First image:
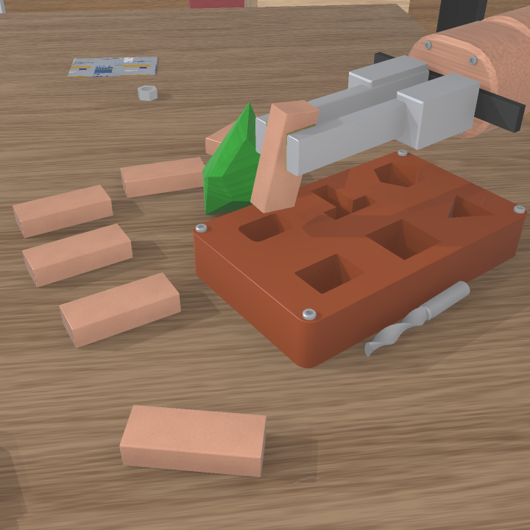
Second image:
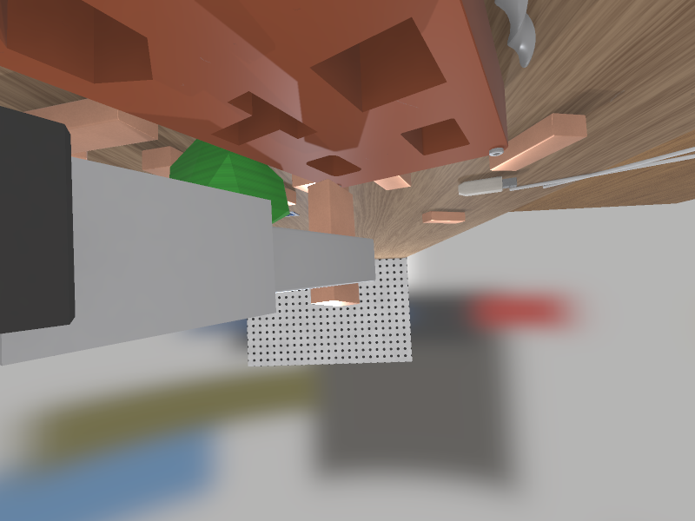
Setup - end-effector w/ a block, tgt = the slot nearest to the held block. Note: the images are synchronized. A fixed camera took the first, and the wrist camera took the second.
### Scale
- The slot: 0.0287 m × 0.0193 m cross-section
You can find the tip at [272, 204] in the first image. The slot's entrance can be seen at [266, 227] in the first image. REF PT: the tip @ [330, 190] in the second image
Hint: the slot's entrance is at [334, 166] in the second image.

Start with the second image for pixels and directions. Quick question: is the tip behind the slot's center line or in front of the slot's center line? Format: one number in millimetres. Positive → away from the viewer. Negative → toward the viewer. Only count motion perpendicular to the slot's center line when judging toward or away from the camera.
-3
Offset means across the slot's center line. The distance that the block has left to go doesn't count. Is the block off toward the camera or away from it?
toward
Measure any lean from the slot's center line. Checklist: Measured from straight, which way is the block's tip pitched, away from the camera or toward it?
The tip is pitched 11° away from the camera.
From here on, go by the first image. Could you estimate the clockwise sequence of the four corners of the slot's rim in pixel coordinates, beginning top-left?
[235, 228], [275, 212], [296, 226], [255, 243]
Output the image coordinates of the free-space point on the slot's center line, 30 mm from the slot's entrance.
[266, 179]
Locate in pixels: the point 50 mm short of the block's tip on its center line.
[292, 120]
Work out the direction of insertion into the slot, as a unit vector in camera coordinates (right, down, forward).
[-0.01, 0.81, 0.58]
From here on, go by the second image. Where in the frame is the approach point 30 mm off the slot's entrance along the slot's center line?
[336, 223]
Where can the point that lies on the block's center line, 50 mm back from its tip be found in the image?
[335, 287]
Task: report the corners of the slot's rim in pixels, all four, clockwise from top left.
[302, 163], [334, 153], [364, 169], [335, 177]
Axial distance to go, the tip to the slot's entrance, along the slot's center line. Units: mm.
14 mm
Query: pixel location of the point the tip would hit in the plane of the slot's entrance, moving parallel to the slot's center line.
[329, 164]
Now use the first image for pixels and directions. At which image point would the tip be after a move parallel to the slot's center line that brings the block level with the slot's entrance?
[272, 224]
